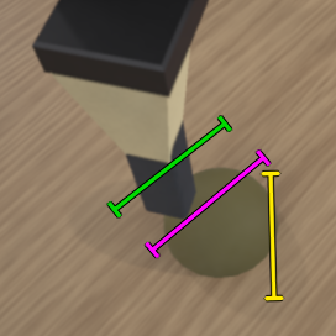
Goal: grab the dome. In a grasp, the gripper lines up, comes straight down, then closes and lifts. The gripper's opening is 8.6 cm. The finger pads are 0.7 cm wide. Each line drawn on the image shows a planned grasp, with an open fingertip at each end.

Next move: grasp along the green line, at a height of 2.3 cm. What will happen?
The fingers miss it, and close on air.
